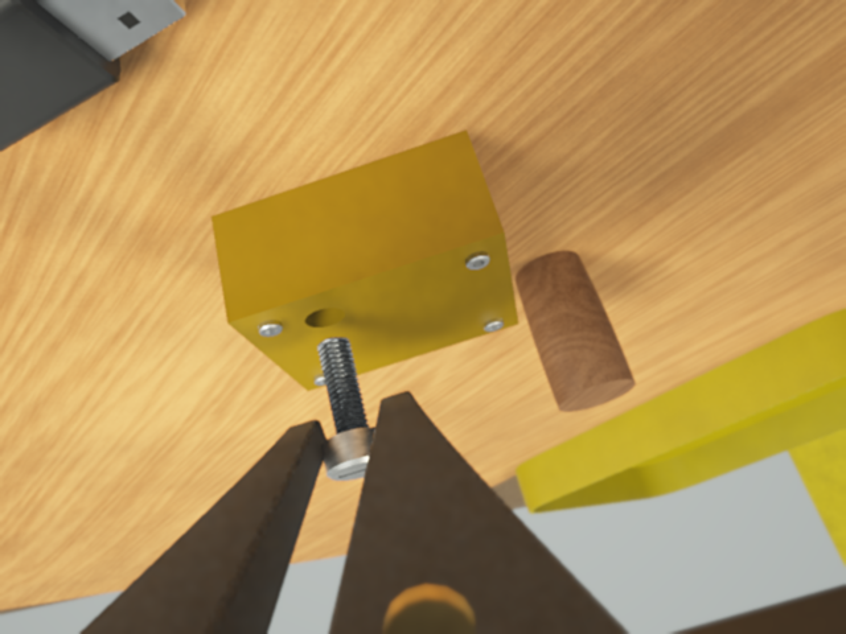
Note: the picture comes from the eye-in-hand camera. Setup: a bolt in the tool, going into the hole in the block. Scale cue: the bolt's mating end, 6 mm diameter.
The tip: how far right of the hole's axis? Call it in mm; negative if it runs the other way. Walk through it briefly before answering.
Tip at (333,343), hole at (325,317)
Gap along the axis ≈ 5.2 mm
Pushed straight in, it lands at (327,318)
Its miss has a component of 2.7 px right
Scale that way ≈ 5.56 px/mm
Offset = 2.7 / 5.56 = 0.5 mm
Answer: 0.5
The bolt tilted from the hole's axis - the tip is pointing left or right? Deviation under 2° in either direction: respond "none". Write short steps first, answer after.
Tip at (333,343)
20 mm back along its center line: (356,450)
If it were straight, that would be at (357,450)
The difference has a component of 0.5 px left
At about 6.06 px/mm, that's 0.5 / 6.06 = 0.1 mm
Its back end leans asin(0.1 / 20) = 0° that way
Answer: none
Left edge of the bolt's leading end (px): (317,347)
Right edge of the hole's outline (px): (345,313)
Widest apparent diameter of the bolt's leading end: 32 px
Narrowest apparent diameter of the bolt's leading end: 13 px
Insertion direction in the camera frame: [-0.25, -0.87, 0.42]
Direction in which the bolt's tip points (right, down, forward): [-0.25, -0.87, 0.42]
